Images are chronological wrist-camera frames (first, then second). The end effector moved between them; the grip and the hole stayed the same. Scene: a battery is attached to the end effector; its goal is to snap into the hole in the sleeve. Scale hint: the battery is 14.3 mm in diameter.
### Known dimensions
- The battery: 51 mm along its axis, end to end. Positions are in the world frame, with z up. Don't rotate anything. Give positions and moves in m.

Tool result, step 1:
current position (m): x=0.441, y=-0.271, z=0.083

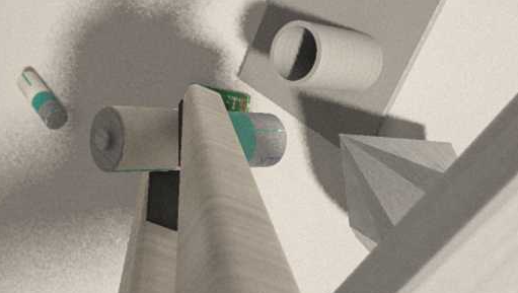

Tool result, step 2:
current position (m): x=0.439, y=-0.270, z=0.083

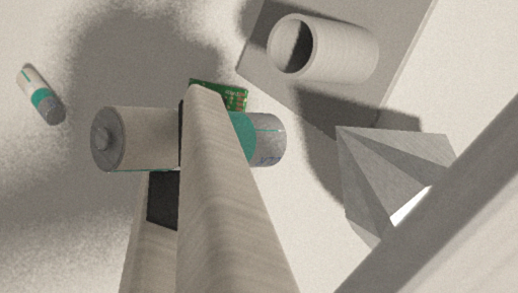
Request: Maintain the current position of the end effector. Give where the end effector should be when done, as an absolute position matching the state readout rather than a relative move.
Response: x=0.439, y=-0.270, z=0.083
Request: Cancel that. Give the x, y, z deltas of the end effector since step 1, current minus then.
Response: x=-0.002, y=0.001, z=0.000
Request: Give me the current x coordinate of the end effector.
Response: 0.439 m
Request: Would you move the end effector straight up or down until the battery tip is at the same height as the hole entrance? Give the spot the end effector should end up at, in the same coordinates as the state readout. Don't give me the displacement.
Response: x=0.439, y=-0.270, z=0.062
